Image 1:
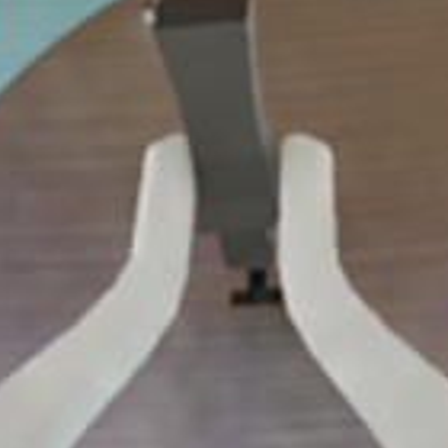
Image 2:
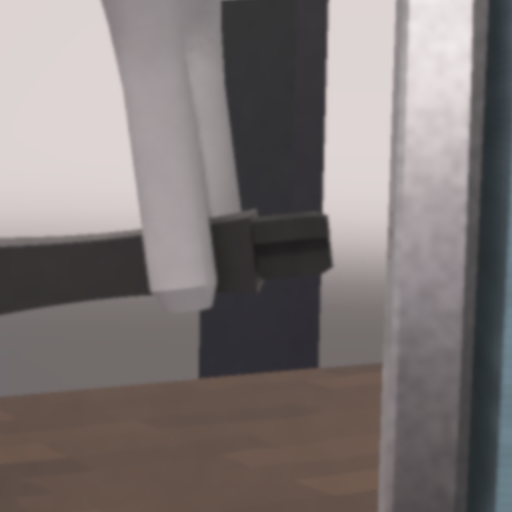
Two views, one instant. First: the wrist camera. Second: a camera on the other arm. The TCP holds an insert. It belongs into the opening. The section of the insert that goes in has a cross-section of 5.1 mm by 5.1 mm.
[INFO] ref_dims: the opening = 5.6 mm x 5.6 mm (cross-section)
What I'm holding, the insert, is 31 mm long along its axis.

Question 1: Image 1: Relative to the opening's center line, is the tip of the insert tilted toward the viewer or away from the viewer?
toward
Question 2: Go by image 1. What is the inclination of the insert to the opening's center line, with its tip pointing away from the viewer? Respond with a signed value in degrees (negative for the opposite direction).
-8
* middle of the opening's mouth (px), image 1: (257, 284)
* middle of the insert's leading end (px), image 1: (252, 255)
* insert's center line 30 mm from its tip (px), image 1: (203, 13)
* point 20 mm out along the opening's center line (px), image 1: (229, 156)
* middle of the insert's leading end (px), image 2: (330, 242)
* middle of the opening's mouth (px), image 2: (390, 244)
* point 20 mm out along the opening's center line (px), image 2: (152, 236)
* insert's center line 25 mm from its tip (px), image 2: (35, 272)
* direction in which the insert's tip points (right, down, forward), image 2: [0.99, -0.10, -0.02]
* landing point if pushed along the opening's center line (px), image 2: (390, 244)
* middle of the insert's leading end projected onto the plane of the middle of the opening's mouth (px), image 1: (259, 284)
